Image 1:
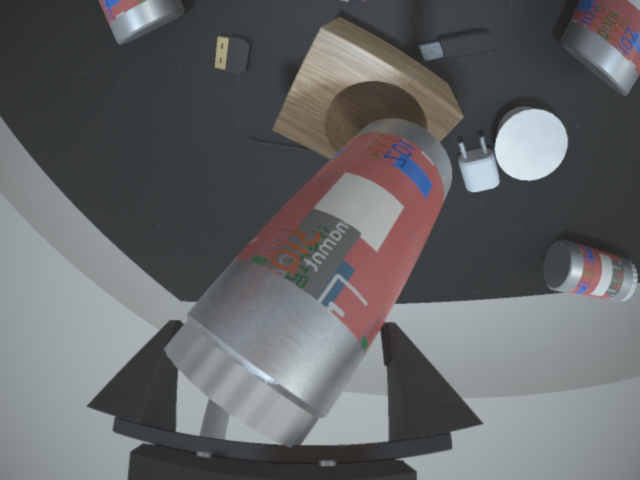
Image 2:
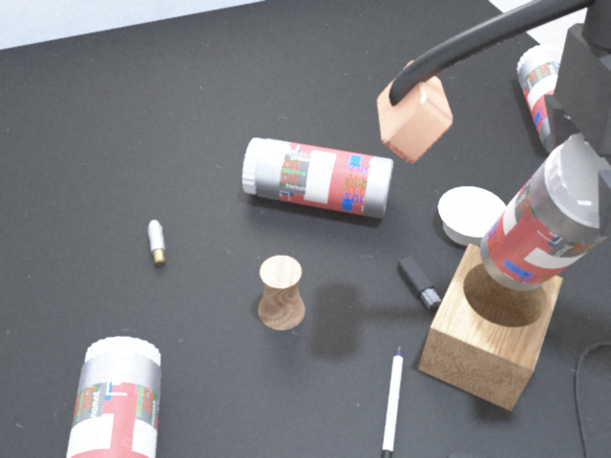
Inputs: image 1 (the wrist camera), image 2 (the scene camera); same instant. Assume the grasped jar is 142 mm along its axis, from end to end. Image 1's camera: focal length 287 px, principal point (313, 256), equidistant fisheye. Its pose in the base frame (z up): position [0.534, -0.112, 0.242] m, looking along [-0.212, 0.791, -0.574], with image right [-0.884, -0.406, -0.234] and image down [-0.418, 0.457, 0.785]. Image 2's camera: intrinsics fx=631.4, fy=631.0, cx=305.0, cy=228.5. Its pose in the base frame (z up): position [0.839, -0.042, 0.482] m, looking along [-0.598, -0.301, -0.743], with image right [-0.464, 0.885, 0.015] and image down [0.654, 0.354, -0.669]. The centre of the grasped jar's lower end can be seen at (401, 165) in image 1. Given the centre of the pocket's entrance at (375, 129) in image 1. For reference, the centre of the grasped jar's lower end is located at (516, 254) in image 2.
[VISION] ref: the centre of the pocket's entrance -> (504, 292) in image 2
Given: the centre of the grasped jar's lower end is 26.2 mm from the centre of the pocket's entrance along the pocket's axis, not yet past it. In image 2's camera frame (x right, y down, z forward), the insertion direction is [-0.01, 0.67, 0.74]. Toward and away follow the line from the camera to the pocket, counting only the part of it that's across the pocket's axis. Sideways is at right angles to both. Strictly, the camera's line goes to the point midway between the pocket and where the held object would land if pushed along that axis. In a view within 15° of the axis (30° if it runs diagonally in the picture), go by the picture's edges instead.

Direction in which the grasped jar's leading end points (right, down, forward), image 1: [0.55, -0.70, 0.45]
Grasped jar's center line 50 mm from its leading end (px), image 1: (362, 221)
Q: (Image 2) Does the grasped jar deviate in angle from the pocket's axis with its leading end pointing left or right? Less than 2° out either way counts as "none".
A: Left
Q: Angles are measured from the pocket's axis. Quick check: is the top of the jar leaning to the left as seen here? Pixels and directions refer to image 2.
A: No.
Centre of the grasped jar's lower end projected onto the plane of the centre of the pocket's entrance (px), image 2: (508, 275)
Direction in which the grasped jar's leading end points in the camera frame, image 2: [-0.05, 0.38, 0.93]
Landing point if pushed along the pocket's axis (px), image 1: (402, 142)
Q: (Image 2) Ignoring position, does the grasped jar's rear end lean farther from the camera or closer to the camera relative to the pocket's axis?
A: Closer
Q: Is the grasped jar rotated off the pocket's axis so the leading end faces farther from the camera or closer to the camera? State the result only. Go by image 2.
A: Farther
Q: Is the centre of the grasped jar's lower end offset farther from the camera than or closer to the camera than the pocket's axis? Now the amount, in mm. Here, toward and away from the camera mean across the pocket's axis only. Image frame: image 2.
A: Farther, 19 mm
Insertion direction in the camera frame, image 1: [0.23, -0.79, 0.57]
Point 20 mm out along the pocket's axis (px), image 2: (511, 277)
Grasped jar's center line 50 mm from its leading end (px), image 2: (542, 231)
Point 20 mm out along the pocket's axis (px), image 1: (373, 145)
